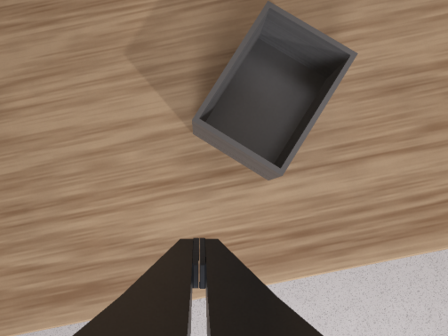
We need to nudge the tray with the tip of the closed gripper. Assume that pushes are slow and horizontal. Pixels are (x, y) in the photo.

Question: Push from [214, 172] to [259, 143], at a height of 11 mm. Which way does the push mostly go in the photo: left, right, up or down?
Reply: right

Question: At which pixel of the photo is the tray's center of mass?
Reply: [266, 99]

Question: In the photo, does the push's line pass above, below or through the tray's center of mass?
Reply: Below it

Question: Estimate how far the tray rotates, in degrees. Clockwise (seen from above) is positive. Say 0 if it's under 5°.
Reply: -15
